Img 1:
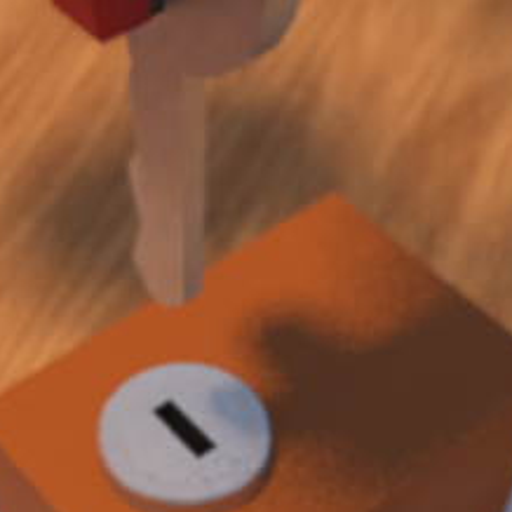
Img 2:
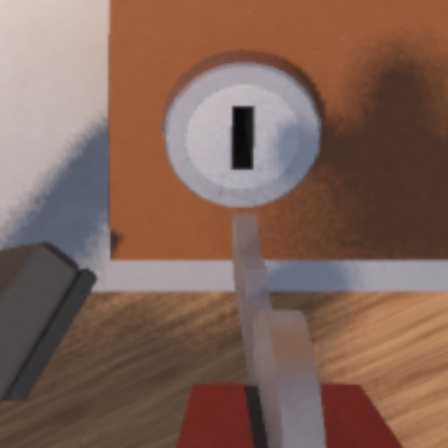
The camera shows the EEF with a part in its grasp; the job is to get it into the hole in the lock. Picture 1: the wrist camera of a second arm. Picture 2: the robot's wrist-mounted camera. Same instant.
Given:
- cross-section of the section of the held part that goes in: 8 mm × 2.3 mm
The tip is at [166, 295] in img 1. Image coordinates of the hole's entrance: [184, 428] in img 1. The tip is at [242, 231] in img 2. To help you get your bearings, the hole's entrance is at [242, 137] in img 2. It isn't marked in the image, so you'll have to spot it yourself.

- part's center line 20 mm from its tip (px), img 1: [163, 132]
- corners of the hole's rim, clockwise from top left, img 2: [232, 105], [255, 105], [253, 169], [230, 169]
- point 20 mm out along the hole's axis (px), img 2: [258, 215]
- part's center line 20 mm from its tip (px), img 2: [260, 333]
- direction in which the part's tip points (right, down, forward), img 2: [0.00, -0.26, 0.96]
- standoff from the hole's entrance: 2.4 cm
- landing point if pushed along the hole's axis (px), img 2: [225, 136]
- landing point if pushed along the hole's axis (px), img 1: [168, 438]
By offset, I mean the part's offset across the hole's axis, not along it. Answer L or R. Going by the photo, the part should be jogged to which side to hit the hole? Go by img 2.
R
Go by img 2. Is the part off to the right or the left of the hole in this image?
The left
